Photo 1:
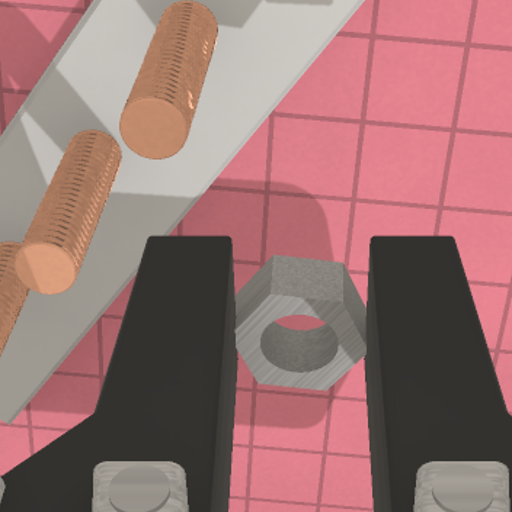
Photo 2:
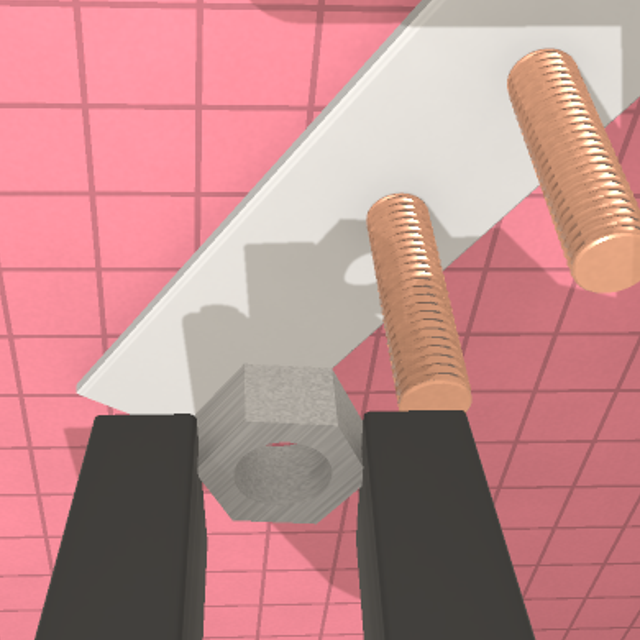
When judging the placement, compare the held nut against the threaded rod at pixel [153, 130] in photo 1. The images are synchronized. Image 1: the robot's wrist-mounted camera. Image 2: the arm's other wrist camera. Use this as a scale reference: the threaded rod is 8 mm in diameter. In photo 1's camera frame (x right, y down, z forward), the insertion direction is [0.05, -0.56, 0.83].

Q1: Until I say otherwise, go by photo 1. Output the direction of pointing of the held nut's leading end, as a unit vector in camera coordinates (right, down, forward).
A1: [0.03, -0.63, 0.78]
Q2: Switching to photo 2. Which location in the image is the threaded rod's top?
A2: (436, 405)
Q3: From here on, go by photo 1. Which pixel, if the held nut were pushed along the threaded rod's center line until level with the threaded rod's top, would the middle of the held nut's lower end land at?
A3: (306, 244)
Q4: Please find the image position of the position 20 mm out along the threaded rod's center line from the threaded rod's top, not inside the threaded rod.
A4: (119, 224)
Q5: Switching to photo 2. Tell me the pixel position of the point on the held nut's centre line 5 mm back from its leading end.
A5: (282, 458)
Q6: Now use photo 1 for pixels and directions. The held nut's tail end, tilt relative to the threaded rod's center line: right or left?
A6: right
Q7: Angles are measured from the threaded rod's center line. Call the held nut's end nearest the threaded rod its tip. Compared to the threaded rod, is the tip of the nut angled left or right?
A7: Left.
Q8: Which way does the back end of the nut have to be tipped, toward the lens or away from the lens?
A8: Toward the lens
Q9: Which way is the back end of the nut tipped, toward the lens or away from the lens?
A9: Away from the lens
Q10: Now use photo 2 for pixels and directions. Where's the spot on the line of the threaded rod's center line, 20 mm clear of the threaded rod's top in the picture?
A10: (470, 573)
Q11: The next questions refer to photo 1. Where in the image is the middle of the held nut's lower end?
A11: (301, 302)
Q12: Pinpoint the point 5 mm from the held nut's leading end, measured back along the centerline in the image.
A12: (299, 332)
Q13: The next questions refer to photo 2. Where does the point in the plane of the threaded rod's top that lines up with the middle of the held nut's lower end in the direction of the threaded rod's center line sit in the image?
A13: (271, 319)
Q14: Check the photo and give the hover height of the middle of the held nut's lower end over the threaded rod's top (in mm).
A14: 11.7 mm
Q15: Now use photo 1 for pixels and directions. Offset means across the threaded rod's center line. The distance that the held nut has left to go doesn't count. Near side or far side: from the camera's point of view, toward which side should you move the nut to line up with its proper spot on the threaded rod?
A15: Near side
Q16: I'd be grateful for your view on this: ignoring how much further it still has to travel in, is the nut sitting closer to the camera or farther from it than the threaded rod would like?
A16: farther
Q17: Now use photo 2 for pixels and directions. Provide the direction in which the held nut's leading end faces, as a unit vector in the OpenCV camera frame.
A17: [-0.03, -0.68, 0.73]
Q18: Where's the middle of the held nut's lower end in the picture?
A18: (279, 415)
